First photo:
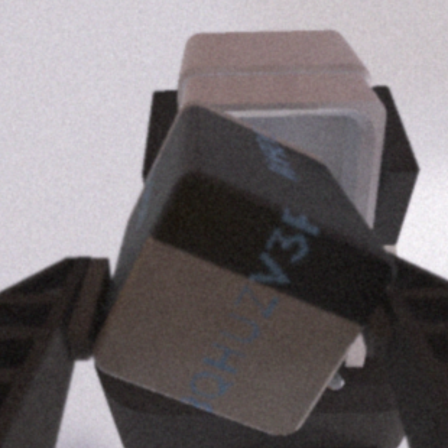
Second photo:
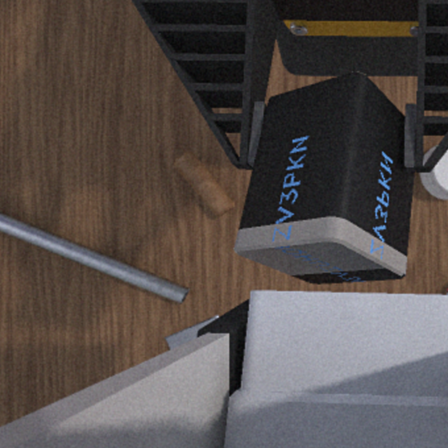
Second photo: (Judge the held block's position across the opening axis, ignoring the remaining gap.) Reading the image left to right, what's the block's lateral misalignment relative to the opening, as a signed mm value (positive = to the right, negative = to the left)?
-9.4 mm
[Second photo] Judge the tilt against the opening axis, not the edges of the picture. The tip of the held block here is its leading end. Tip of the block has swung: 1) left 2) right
1
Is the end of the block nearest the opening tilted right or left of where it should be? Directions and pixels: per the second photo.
left
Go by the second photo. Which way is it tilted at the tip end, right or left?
left
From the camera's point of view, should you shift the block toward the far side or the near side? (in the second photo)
The near side
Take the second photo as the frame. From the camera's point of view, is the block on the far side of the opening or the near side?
The far side
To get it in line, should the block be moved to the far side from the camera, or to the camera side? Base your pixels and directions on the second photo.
To the camera side, 5.1 mm.
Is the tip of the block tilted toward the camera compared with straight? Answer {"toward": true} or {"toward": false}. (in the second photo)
{"toward": true}
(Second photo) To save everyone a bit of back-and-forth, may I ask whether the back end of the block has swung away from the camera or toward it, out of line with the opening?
Away
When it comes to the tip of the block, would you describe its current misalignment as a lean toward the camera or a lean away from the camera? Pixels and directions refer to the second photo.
Toward
